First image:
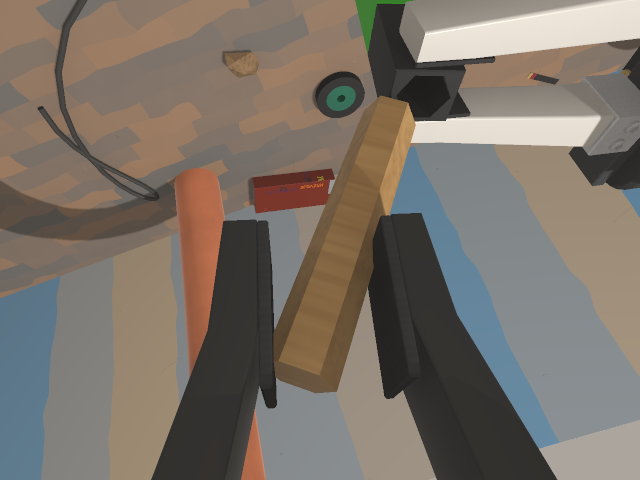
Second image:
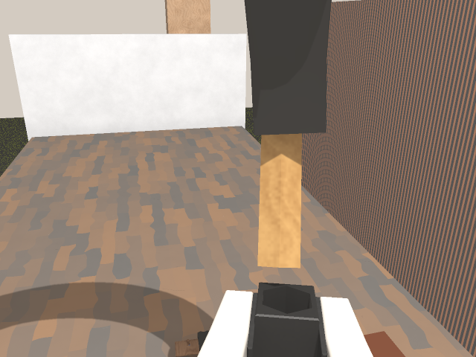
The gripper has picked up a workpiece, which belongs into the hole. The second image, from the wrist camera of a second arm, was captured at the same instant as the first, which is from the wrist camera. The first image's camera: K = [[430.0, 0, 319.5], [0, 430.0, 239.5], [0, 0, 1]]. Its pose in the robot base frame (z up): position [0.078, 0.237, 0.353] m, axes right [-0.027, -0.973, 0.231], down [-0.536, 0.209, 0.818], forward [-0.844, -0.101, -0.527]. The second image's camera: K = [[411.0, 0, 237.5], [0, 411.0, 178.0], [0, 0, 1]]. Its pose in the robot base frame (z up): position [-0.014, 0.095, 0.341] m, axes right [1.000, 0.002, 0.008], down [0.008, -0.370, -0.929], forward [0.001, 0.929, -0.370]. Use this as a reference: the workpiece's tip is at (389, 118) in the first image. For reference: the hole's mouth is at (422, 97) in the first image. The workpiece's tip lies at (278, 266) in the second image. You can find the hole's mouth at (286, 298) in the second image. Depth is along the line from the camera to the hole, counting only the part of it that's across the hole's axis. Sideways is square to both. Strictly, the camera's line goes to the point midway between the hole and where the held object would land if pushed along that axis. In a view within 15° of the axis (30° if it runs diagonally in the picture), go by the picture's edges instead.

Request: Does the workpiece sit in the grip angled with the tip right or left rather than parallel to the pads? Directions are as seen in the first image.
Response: Right
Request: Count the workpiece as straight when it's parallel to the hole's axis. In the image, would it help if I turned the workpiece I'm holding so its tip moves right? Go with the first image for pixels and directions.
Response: No
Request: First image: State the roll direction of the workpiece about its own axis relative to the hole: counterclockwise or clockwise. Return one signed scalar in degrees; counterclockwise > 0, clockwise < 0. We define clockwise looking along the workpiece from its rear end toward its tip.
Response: 1
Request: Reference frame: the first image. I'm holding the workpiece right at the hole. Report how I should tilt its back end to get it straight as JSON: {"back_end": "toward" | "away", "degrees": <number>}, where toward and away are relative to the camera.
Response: {"back_end": "away", "degrees": 9}
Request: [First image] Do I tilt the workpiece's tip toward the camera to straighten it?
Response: Yes.
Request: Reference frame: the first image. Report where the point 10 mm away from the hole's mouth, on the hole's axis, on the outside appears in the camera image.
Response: (430, 123)
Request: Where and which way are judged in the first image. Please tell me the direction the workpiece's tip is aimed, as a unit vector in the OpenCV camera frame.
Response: [0.31, -0.79, 0.53]
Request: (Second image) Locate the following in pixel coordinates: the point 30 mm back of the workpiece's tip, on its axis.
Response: (280, 168)
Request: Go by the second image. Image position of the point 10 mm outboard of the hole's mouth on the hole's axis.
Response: (288, 265)
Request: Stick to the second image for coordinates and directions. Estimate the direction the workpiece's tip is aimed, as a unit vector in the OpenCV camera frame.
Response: [-0.04, 0.99, -0.17]
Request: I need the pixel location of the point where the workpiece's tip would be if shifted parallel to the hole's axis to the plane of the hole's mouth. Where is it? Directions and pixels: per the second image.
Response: (277, 282)
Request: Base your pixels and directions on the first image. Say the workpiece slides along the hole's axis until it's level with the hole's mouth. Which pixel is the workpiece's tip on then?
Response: (386, 105)
